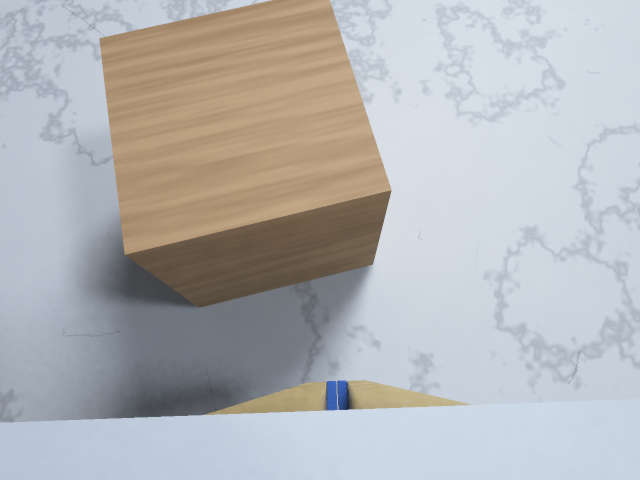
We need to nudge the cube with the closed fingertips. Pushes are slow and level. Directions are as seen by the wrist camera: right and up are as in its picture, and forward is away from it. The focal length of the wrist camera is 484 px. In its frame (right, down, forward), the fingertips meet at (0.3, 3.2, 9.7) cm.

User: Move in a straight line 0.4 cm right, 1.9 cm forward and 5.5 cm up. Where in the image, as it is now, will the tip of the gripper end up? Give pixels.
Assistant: (350, 142)

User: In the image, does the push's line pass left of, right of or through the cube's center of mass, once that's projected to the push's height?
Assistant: Right of it

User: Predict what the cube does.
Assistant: It slides, and turns counterclockwise by about 25° (seen from above).

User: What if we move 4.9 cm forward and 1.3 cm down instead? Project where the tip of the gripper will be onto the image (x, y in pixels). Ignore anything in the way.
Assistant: (331, 387)
